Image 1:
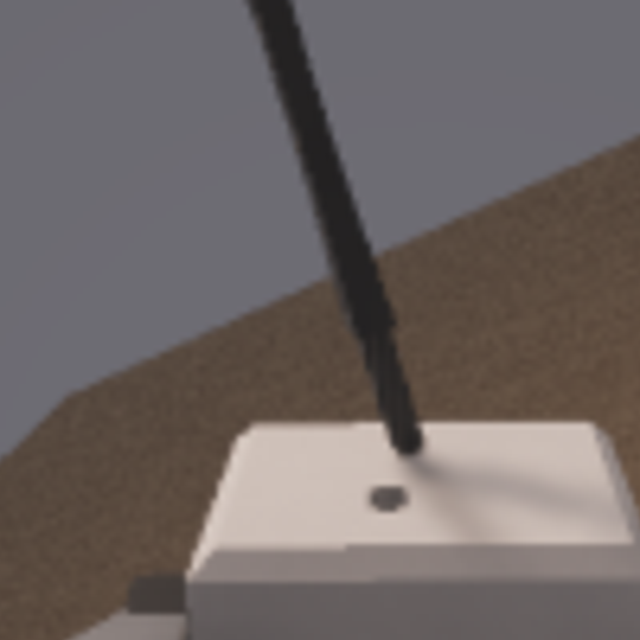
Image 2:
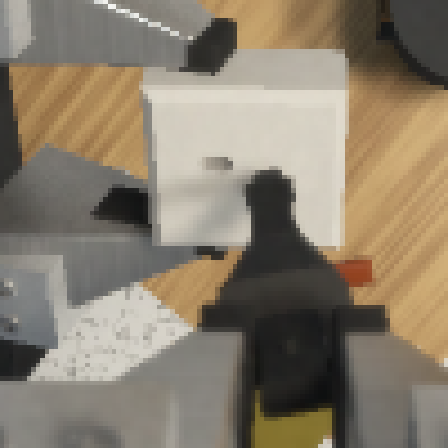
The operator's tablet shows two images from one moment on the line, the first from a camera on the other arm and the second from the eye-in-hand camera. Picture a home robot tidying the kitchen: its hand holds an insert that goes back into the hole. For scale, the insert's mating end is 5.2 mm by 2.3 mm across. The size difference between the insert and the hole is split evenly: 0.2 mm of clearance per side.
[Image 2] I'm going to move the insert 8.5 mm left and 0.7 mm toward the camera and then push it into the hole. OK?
Not yet. Swing the insert's rear end 17° away from the camera, pivoting on its tip. Twist it 10° clockwise, as seen from its rear end. Then make that move, and guide it straight in.
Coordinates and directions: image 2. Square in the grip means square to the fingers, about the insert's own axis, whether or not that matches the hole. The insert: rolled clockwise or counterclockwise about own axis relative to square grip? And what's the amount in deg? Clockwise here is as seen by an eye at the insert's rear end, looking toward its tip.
Can't tell exactly from this view: somewhere between 0° and 33° counterclockwise. I'd look again from closer, or from another side.
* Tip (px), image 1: [409, 449]
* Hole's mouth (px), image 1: [388, 498]
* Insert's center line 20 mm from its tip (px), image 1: [325, 181]
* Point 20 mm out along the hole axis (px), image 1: [382, 203]
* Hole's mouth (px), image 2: [215, 163]
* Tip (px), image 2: [267, 175]
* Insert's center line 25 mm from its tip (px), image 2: [273, 219]
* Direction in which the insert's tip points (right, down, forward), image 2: [-0.07, -0.37, 0.93]
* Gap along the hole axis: 1.0 mm
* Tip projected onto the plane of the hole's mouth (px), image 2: [267, 172]
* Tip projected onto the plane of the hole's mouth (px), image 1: [409, 462]
